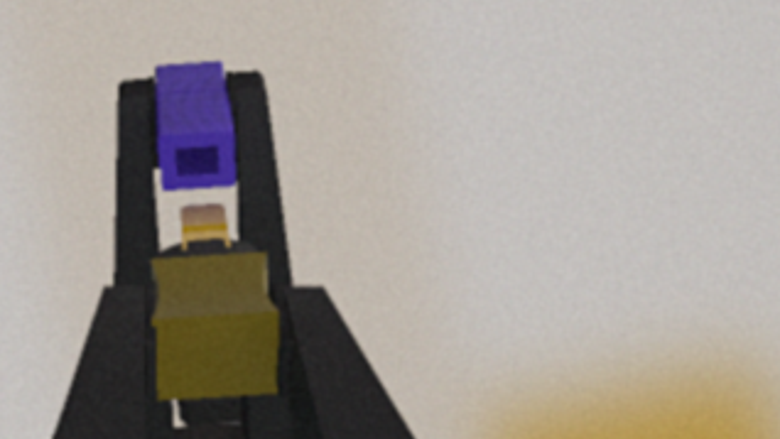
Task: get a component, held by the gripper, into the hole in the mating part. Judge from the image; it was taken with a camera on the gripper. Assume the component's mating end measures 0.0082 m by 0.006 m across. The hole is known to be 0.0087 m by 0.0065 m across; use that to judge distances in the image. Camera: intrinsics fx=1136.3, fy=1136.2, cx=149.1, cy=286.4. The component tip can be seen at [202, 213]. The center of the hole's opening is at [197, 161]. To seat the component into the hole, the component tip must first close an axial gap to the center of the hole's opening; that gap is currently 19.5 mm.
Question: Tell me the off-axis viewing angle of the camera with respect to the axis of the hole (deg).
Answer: 30°
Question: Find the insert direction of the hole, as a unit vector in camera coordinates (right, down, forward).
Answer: [-0.02, -0.59, 0.81]
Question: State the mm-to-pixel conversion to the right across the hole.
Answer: 4.9
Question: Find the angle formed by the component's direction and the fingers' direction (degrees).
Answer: 1°
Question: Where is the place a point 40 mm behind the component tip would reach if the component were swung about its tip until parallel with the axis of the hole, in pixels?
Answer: [215, 347]
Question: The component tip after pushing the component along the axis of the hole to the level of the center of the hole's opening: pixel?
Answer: [197, 161]
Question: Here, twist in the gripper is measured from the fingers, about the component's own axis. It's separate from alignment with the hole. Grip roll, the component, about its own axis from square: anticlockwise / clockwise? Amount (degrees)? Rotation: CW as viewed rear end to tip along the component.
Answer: Anticlockwise, 4°
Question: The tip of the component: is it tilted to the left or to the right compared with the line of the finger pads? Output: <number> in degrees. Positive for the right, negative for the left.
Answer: 0
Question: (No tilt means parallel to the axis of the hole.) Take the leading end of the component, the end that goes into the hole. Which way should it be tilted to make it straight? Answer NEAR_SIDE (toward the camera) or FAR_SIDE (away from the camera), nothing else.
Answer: NEAR_SIDE
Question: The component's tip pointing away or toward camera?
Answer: away
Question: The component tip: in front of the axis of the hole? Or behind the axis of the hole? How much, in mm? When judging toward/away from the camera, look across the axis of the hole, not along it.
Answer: 0 mm
